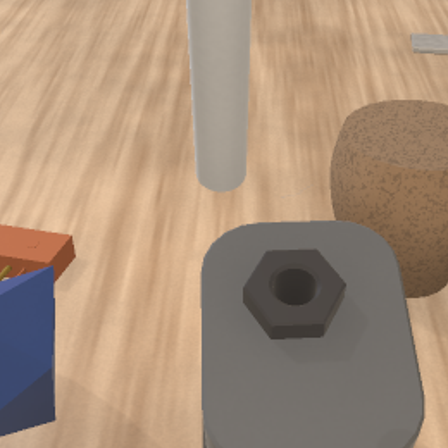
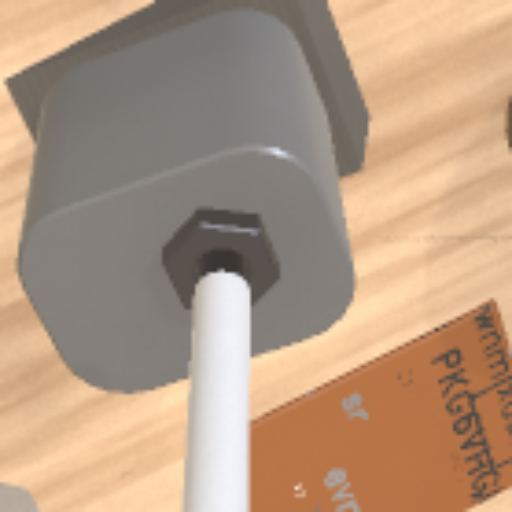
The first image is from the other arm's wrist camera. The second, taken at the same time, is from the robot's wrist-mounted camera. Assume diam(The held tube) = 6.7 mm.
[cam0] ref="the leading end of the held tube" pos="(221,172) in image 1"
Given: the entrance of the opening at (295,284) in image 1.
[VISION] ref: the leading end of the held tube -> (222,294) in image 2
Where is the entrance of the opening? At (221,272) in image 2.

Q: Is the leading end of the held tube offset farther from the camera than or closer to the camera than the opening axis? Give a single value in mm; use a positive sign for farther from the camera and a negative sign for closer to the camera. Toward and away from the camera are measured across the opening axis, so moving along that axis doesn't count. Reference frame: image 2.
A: -11.4

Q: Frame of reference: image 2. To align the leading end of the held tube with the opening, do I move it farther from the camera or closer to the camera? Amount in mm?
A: 11.4 mm farther

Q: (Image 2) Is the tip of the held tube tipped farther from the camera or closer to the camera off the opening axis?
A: Closer
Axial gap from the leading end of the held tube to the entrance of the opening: 22.7 mm
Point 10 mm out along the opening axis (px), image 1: (298,247)

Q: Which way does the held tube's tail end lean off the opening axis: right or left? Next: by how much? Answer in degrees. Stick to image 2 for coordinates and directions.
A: 2.5 degrees left
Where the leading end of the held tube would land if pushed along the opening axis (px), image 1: (225,267)
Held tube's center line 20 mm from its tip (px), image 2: (218,400)
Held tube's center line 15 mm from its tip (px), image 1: (220,92)
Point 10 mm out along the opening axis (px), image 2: (223,313)
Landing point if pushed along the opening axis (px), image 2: (218,200)
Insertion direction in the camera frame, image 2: [0.00, -0.56, 0.83]

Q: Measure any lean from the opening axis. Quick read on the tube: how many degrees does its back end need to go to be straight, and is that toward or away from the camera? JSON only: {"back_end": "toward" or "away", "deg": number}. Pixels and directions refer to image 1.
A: {"back_end": "away", "deg": 2.9}

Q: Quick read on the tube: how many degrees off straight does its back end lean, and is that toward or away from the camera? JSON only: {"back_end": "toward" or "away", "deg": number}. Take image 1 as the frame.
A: {"back_end": "toward", "deg": 2.9}
